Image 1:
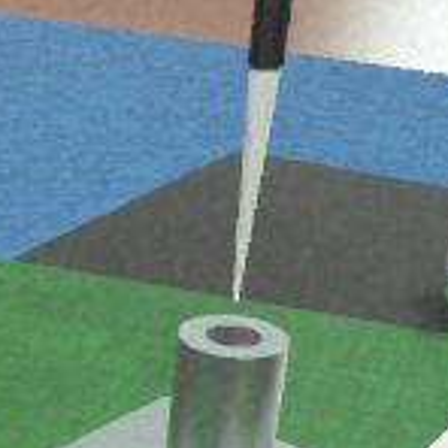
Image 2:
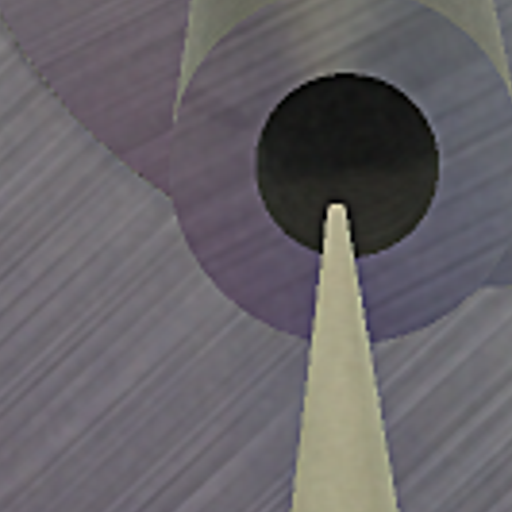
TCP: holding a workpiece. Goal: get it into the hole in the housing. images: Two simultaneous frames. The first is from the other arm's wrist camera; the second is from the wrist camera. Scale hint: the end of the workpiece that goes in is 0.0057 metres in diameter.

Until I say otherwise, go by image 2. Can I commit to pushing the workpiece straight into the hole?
Yes. It's lined up and straight, so guide it straight in.
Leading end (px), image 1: [235, 299]
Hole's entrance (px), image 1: [233, 335]
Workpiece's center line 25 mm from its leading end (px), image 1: [250, 180]
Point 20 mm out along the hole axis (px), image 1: [245, 243]
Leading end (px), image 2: [336, 212]
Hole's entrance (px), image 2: [347, 165]
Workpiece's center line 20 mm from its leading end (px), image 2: [340, 347]
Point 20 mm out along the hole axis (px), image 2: [351, 287]
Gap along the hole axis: 8 mm
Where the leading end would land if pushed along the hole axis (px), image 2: [335, 169]
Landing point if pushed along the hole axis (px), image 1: [230, 334]
